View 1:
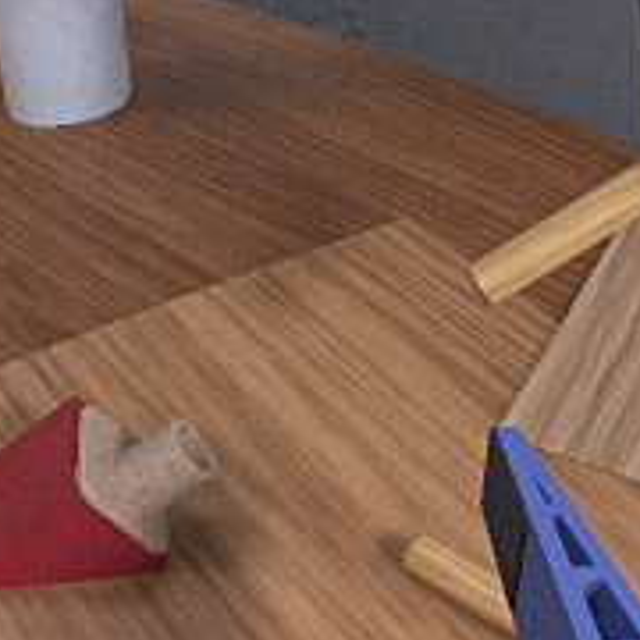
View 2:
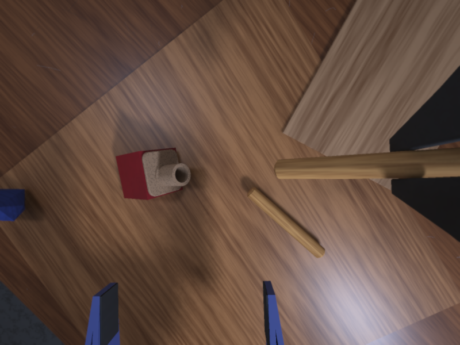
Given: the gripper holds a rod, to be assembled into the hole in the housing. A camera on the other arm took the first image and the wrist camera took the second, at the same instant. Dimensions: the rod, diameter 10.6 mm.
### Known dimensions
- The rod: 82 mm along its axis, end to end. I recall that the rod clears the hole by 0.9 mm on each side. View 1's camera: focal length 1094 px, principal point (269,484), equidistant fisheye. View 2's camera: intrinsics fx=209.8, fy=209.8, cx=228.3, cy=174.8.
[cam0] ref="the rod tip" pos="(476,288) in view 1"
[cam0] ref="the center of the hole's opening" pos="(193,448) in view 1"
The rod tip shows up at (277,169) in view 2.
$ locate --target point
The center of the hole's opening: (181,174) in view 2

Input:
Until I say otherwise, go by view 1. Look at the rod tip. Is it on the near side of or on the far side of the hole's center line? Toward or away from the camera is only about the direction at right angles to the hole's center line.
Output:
Far side
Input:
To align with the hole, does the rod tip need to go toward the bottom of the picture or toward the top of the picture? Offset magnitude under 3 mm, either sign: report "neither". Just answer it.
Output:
Up
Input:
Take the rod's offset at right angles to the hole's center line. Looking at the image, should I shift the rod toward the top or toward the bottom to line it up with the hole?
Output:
Shift it toward the top of the image.
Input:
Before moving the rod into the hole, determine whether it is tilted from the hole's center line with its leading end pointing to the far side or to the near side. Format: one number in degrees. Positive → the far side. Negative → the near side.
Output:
0.9
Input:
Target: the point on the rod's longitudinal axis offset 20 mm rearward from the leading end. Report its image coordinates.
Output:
(551,242)
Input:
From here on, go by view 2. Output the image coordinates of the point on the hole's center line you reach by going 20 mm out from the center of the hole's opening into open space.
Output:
(199,173)
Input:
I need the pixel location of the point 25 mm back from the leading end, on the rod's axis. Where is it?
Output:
(325,167)
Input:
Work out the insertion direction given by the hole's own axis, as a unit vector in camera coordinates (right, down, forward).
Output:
[-0.77, 0.03, 0.64]
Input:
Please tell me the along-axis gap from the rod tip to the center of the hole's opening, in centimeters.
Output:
7.75
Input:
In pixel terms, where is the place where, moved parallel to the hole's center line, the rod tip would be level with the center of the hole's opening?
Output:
(186,174)
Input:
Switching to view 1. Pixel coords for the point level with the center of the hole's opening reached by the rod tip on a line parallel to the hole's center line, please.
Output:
(206,461)
